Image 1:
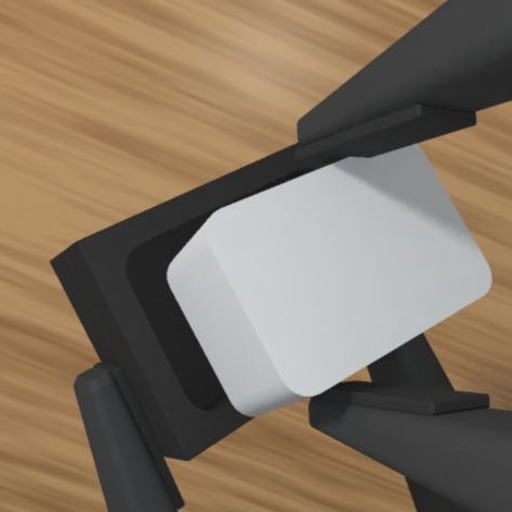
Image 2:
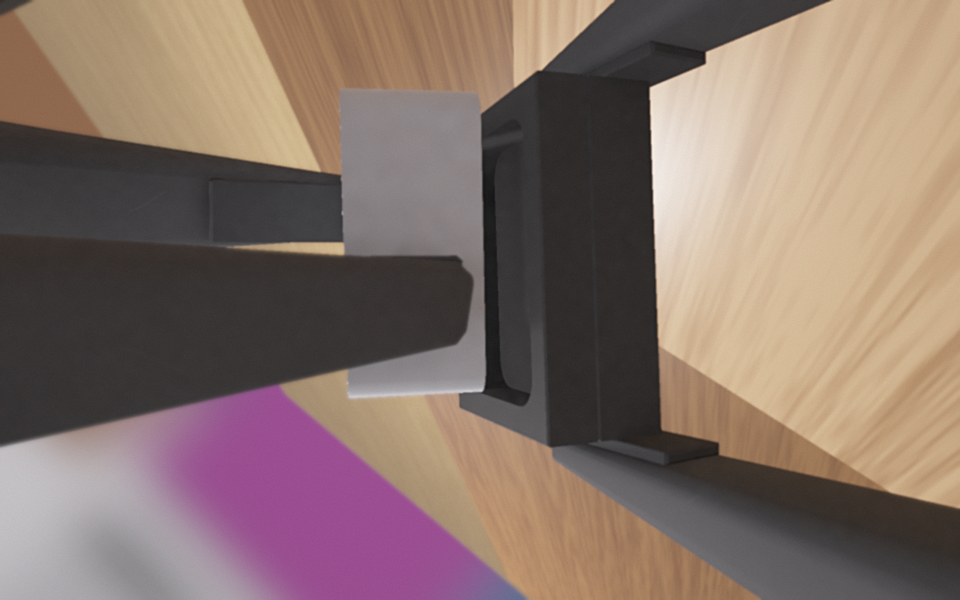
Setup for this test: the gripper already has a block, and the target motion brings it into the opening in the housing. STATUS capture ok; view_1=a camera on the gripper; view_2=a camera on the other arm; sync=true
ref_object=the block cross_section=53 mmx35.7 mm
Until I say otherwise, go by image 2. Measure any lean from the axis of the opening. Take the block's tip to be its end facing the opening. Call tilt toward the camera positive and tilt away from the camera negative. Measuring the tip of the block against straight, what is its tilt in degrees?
+11°
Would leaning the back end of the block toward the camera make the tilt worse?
No
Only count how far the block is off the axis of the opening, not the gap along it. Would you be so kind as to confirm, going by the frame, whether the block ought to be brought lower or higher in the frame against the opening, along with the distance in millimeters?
Lower, 4.3 mm
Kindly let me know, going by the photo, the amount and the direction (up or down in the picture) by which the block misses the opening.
Up, 4.3 mm
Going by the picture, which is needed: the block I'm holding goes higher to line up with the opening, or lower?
lower
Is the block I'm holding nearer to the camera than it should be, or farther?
It's nearer than it should be.
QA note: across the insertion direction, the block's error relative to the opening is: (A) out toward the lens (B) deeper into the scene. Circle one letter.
A
